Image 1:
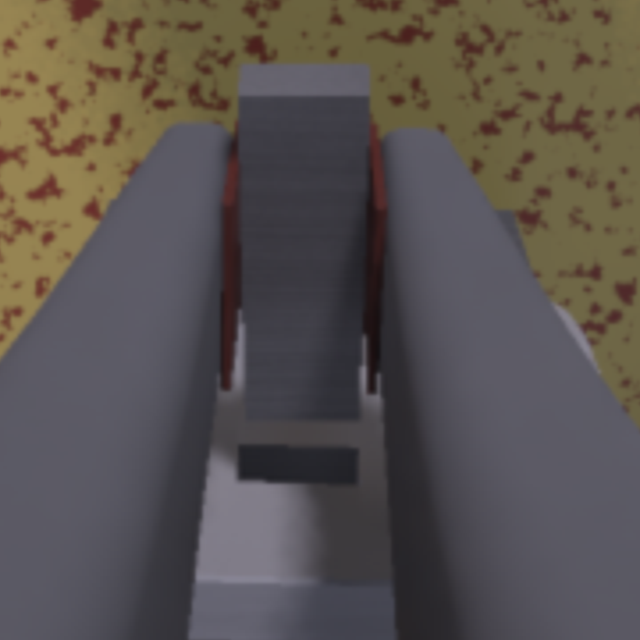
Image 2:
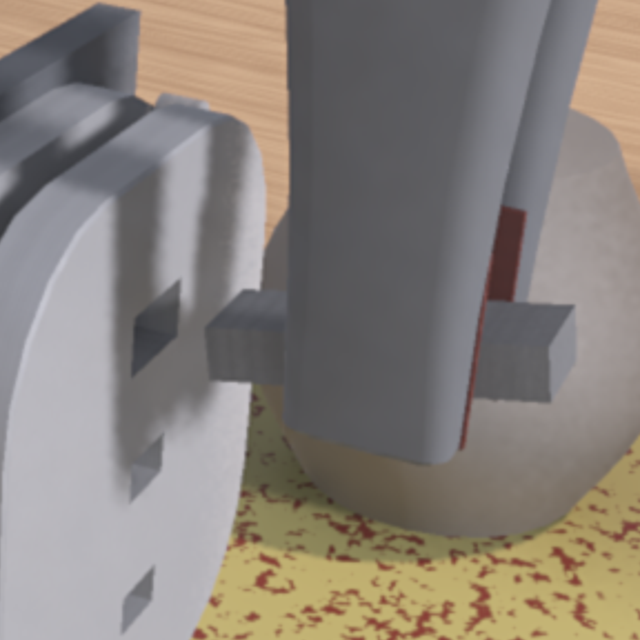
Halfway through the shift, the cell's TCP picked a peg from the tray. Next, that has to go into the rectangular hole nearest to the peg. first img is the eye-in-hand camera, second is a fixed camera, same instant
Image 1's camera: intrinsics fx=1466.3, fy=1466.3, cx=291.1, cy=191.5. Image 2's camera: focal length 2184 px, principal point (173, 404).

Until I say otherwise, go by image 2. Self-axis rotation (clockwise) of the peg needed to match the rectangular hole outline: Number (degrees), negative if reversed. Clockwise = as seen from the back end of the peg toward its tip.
0
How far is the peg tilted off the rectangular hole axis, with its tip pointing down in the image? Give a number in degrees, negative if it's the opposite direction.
10
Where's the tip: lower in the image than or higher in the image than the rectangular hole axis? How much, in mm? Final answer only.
Higher, 1.0 mm
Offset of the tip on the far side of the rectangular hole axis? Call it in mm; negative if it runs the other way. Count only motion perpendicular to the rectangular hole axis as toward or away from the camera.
-0.8
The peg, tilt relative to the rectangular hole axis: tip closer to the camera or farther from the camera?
Farther
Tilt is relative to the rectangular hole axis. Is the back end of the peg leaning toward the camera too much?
Yes
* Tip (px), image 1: (302, 401)
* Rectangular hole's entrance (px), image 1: (298, 464)
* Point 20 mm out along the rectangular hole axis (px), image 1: (303, 271)
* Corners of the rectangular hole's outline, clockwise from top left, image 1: (239, 443), (358, 447), (360, 485), (235, 481)
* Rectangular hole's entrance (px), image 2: (156, 327)
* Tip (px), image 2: (226, 334)
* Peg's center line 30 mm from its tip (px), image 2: (528, 351)
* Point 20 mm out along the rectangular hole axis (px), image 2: (346, 373)
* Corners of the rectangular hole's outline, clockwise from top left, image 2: (134, 318), (181, 276), (177, 336), (130, 379)
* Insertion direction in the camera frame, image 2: [-0.92, -0.23, 0.33]
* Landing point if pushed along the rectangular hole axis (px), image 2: (156, 317)
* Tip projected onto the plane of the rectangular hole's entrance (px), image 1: (300, 471)
